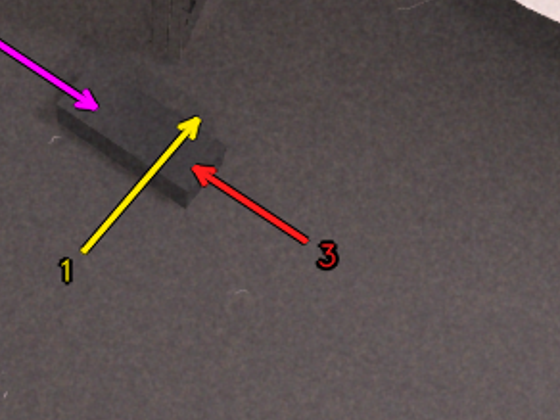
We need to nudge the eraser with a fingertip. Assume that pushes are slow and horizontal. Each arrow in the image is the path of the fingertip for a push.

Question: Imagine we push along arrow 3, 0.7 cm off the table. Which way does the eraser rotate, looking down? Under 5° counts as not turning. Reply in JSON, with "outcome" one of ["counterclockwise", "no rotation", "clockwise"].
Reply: {"outcome": "no rotation"}
